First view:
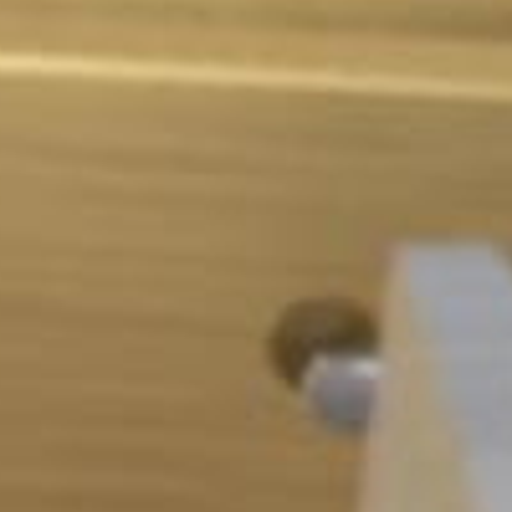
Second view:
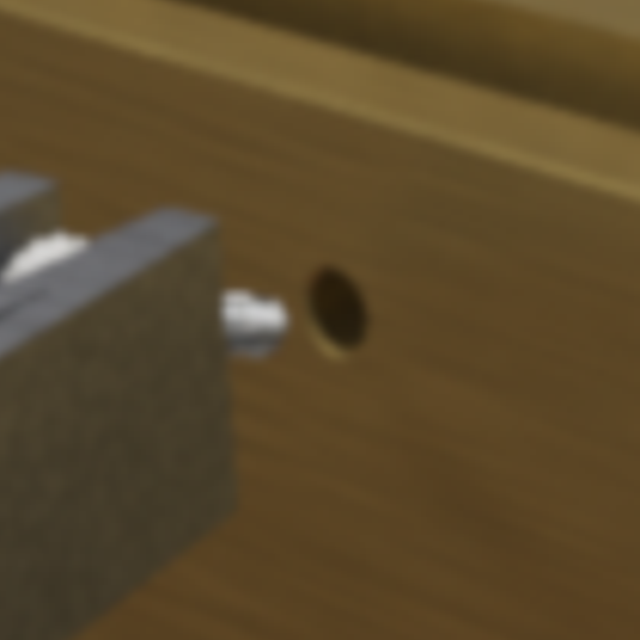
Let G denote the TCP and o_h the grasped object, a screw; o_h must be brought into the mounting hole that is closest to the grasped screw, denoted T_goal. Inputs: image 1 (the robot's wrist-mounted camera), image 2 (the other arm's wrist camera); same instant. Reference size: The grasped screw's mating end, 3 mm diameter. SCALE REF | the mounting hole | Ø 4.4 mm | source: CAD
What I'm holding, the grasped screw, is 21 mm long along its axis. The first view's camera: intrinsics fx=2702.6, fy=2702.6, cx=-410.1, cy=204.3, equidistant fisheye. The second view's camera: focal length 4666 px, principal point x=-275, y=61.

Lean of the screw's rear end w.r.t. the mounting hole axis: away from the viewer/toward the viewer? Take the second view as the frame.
Toward

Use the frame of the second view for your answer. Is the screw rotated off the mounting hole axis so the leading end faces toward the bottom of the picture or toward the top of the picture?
Down
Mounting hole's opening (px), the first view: x=326, y=352
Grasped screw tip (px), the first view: x=337, y=392
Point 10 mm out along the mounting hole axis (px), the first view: x=349, y=450
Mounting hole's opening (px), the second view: x=335, y=312
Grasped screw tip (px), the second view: x=261, y=326
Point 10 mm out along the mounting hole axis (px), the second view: x=188, y=353
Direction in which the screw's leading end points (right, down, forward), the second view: [0.55, 0.08, 0.83]
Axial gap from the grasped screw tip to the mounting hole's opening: 5.1 mm
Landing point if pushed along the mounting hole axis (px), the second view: x=335, y=306
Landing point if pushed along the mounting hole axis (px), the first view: x=326, y=345
